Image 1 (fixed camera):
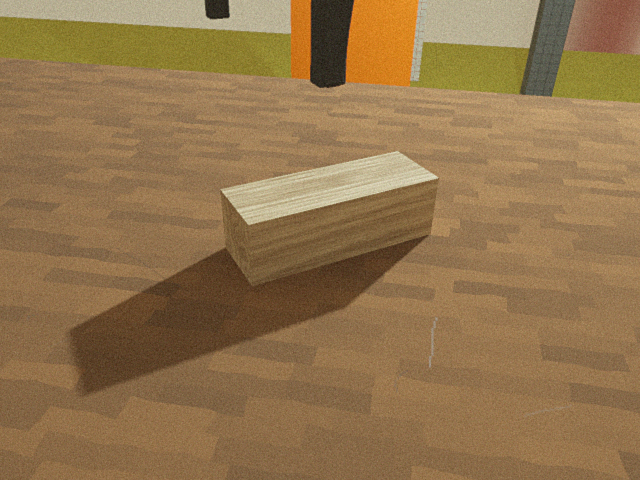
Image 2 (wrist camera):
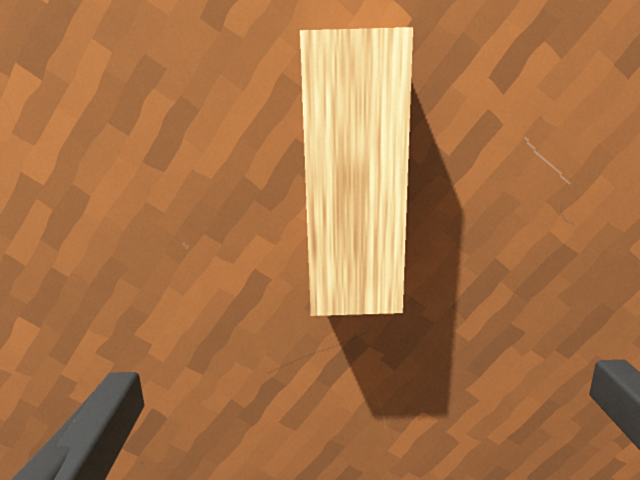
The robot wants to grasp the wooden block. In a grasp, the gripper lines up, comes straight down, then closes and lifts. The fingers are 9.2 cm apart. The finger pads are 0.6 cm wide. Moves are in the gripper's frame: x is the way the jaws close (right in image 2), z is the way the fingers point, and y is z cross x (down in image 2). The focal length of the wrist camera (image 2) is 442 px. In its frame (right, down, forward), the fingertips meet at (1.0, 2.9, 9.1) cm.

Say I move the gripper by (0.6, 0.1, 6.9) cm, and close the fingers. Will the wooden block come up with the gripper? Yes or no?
Yes
